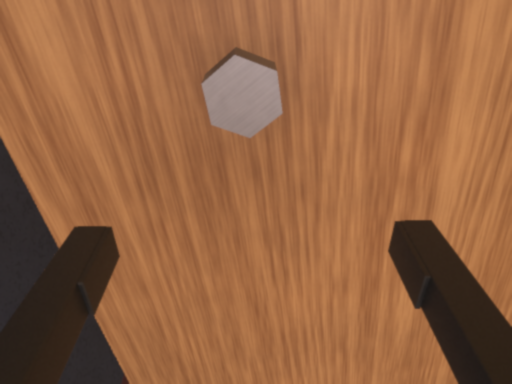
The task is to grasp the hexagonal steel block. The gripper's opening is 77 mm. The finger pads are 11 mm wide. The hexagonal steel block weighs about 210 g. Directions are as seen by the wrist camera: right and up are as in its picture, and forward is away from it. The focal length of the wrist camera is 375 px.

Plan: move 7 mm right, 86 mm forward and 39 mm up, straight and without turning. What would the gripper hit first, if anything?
Nothing

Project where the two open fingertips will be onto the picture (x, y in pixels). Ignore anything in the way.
[193, 141] and [345, 138]

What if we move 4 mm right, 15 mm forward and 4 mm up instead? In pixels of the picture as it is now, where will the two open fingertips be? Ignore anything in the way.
[146, 223] and [386, 218]

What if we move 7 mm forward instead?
[125, 238] and [382, 233]

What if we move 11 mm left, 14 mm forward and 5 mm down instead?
[98, 251] and [341, 246]

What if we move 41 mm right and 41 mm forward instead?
[259, 227] and [457, 223]
